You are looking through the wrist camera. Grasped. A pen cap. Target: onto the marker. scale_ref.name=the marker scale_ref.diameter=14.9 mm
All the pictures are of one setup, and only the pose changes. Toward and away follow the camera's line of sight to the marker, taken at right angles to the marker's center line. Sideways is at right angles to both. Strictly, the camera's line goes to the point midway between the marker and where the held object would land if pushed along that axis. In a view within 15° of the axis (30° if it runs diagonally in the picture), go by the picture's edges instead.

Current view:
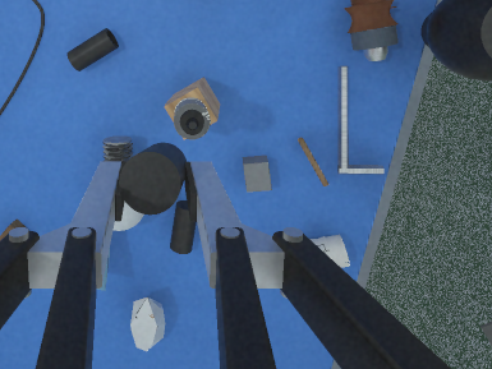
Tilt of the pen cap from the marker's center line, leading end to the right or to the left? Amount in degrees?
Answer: right, 4°

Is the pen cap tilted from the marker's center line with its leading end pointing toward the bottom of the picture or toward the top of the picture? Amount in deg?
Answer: down, 7°

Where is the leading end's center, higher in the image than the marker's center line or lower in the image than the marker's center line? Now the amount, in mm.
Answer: lower, 6.1 mm

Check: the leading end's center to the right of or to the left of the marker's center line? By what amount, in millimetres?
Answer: left, 13.6 mm
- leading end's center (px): (163, 166)

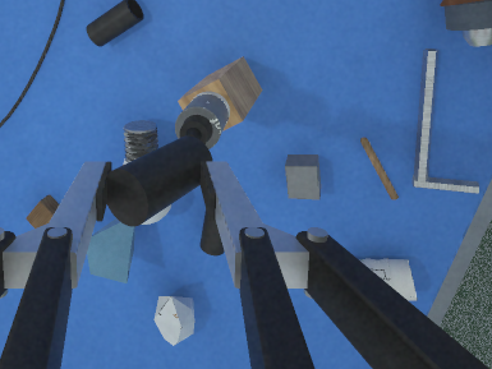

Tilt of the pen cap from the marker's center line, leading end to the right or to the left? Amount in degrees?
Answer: right, 18°

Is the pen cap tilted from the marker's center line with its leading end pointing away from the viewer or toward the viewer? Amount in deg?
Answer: toward, 12°

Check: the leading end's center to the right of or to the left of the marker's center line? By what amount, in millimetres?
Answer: right, 5.0 mm
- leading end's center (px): (192, 159)

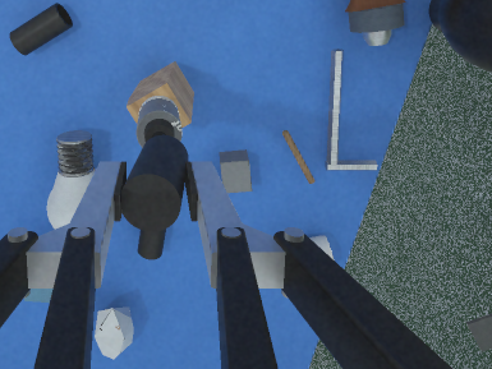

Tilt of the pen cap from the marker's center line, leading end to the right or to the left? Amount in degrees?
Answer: right, 8°

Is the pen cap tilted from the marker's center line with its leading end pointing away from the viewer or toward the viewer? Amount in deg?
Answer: toward, 1°

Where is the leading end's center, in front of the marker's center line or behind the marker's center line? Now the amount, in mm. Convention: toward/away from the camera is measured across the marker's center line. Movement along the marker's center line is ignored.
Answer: behind, 0.6 mm

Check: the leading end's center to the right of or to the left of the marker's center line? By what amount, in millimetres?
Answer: right, 1.8 mm
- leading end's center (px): (164, 157)

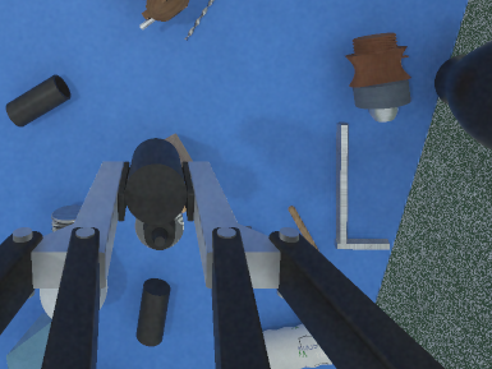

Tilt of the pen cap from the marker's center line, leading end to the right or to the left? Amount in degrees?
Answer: 0°

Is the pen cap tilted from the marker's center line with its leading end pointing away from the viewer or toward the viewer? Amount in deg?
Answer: 0°

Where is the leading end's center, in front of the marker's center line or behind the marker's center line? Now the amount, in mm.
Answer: in front, 34.9 mm

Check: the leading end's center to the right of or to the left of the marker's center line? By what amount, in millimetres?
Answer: left, 1.2 mm
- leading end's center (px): (155, 161)

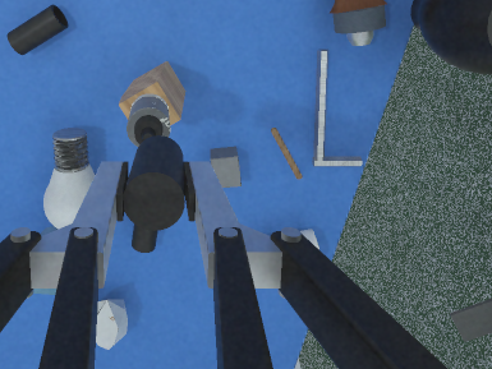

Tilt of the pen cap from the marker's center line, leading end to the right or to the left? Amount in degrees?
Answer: right, 3°

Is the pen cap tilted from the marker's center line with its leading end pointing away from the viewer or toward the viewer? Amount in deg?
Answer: 0°

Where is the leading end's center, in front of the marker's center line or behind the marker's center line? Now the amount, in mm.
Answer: in front, 0.2 mm

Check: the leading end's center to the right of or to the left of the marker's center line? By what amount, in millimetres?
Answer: right, 5.2 mm
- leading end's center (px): (159, 158)

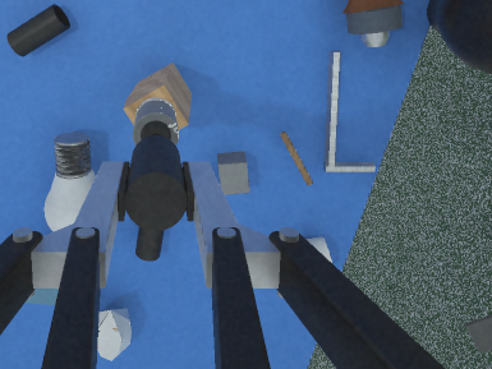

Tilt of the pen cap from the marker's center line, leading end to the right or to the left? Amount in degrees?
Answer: 0°

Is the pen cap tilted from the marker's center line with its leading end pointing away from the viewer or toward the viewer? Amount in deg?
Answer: 0°

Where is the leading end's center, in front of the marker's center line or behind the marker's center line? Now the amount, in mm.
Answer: 0.0 mm

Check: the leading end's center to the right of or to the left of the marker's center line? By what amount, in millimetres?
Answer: 0.0 mm
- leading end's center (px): (155, 158)

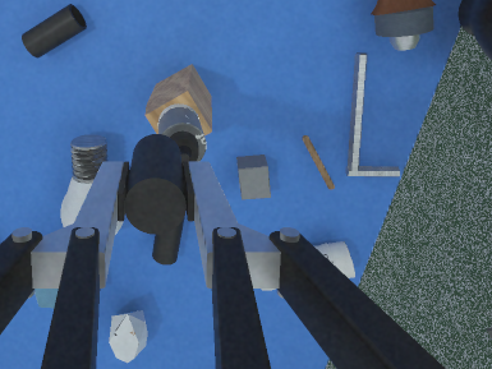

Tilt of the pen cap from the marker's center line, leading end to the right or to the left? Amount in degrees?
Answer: right, 1°

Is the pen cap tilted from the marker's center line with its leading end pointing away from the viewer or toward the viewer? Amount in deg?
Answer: toward, 2°

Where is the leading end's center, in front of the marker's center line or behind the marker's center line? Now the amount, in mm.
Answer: in front, 5.3 mm

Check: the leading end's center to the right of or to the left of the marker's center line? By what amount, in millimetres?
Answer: left, 11.5 mm
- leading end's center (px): (156, 156)

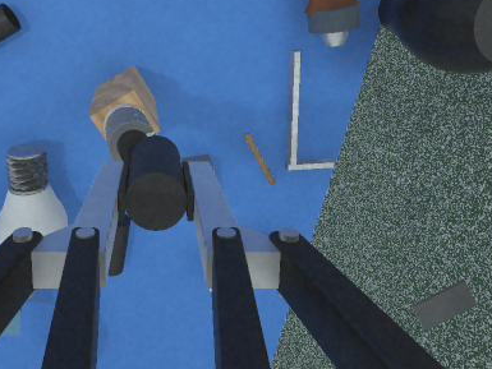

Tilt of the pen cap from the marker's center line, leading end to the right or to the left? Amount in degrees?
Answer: right, 9°

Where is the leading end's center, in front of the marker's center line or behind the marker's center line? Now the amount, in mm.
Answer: behind, 2.9 mm

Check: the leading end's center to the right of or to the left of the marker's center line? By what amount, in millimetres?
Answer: right, 6.7 mm
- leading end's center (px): (155, 158)
